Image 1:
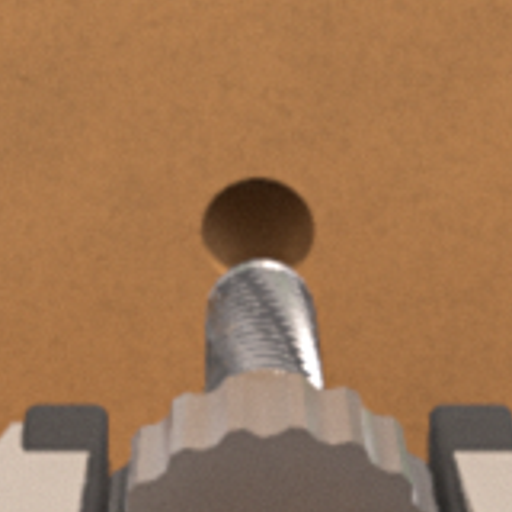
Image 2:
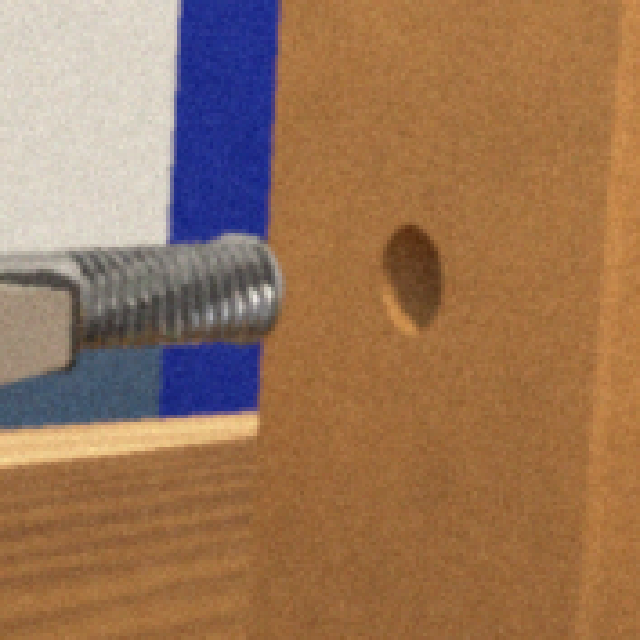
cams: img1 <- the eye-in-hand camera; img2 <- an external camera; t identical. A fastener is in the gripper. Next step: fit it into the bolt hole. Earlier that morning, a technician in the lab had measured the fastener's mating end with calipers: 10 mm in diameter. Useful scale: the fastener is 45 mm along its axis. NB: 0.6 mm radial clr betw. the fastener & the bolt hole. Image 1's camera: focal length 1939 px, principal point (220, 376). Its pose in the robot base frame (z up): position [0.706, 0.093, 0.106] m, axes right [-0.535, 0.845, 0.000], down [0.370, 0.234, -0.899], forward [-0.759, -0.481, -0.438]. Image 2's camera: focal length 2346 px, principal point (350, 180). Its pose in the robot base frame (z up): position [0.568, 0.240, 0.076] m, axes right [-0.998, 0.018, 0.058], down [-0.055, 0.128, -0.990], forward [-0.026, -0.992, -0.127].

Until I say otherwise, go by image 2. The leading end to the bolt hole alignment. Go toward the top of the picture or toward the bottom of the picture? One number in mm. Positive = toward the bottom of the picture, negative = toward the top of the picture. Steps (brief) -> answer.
Leading end at (260, 289), bolt hole at (411, 279)
Gap along the axis ≈ 18.2 mm
Pushed straight in, it lands at (410, 281)
Its miss has a component of 2.1 px toward the bottom of the picture
Scale that way ≈ 9.75 px/mm
Offset = 2.1 / 9.75 = 0.2 mm
=> -0.2
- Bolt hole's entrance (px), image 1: (257, 231)
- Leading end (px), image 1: (260, 309)
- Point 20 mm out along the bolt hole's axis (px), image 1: (261, 316)
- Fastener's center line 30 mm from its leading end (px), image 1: (268, 473)
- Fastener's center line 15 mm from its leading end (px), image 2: (125, 297)
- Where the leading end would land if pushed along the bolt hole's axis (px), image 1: (257, 233)

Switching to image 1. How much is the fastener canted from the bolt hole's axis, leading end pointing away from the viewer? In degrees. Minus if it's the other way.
0
